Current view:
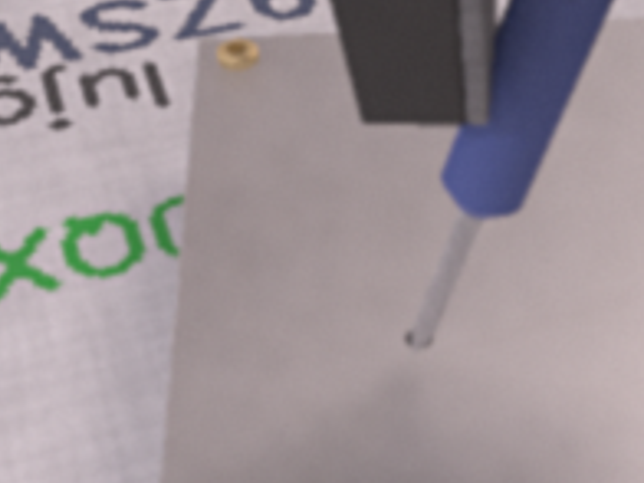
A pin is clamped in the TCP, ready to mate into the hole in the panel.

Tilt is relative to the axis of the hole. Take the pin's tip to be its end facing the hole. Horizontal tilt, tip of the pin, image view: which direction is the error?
Left

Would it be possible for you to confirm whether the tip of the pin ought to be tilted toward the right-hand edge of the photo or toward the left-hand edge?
It ought to be tilted toward the right-hand edge.

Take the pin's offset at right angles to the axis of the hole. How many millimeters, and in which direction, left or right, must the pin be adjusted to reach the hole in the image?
1 mm, right

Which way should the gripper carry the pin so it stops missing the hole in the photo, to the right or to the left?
It should carry it to the right.

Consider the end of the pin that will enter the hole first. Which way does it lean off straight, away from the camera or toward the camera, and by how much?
Toward the camera, 3°

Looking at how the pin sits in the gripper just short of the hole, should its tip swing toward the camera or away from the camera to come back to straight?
Its tip should swing 3° away from the camera.

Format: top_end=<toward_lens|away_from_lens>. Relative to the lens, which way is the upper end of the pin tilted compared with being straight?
top_end=away_from_lens

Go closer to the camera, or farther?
Farther.

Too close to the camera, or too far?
Too close.

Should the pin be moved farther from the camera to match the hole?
Yes
